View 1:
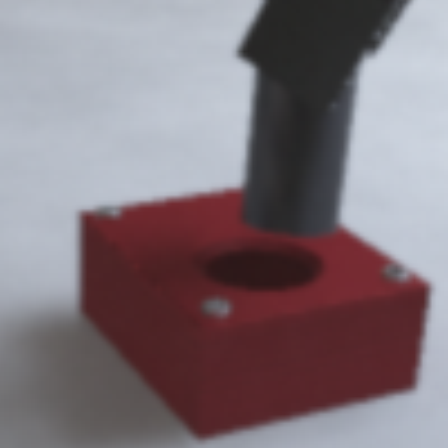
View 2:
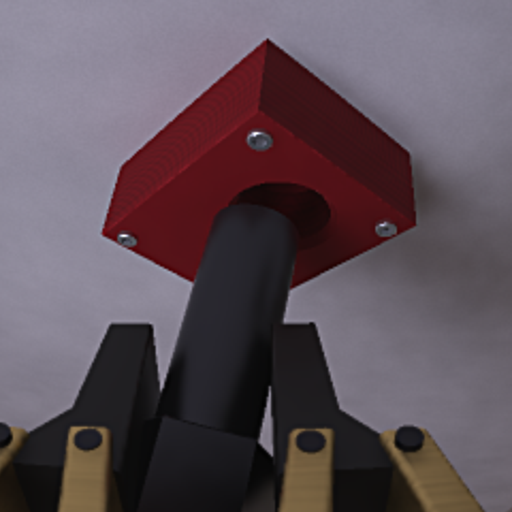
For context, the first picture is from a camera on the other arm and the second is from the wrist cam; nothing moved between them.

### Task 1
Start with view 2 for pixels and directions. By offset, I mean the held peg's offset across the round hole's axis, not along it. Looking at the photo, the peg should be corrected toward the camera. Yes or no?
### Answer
No
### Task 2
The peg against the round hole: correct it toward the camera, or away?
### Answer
away
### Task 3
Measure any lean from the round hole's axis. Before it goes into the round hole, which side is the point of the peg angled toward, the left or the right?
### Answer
It's angled toward the right.
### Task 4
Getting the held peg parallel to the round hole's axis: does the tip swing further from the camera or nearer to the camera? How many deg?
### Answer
0 deg
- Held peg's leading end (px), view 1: [289, 222]
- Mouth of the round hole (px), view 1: [259, 263]
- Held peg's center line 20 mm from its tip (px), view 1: [300, 127]
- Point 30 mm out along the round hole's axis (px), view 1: [268, 124]
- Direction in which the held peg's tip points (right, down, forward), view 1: [-0.07, 0.90, 0.44]
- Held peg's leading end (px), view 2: [255, 233]
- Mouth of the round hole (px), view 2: [282, 219]
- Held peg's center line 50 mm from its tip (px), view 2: [205, 433]
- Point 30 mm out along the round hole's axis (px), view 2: [273, 326]
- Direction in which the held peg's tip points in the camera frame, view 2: [0.18, -0.77, 0.61]
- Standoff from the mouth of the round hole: 7.8 mm
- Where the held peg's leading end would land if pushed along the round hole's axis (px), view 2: [258, 207]
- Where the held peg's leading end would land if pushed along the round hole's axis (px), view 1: [286, 256]
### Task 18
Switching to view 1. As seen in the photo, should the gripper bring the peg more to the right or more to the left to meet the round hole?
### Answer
It should bring it more to the left.
